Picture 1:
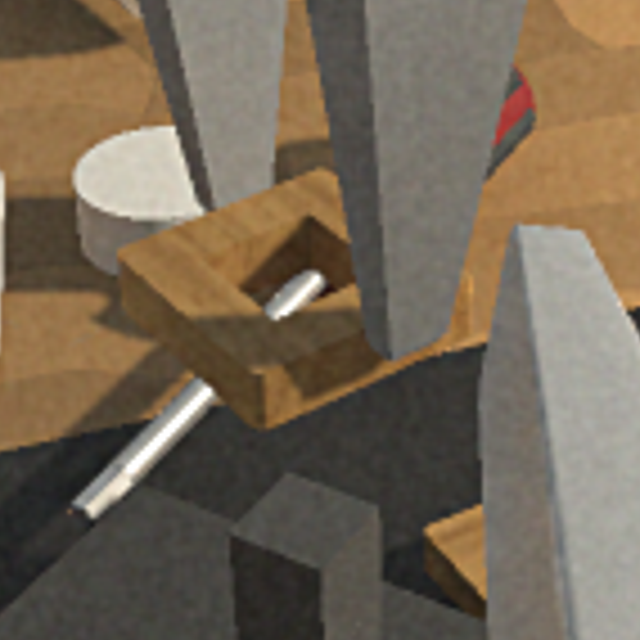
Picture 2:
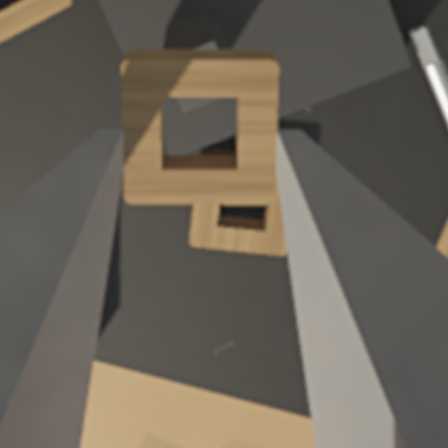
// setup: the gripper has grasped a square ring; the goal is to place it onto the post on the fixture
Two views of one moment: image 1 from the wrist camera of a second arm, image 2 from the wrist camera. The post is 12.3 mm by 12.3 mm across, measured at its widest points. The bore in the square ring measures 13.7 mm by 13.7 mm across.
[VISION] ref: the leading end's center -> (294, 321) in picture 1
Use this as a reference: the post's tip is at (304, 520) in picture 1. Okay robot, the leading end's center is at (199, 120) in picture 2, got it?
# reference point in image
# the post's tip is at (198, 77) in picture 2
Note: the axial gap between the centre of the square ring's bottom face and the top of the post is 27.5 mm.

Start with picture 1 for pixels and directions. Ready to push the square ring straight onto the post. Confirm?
No. Turn the square ring 22.9° counterclockwise, as seen from its tail end. Then slide it straight on.
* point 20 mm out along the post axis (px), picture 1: (298, 380)
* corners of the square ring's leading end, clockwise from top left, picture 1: (118, 307), (326, 221), (476, 335), (258, 436)
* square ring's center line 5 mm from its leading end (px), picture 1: (293, 282)
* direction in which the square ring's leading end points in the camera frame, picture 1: [0.07, 0.84, 0.53]
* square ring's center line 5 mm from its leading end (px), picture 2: (199, 129)
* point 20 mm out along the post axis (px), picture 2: (198, 107)
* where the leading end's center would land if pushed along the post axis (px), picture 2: (199, 77)
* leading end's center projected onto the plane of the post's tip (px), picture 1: (303, 518)
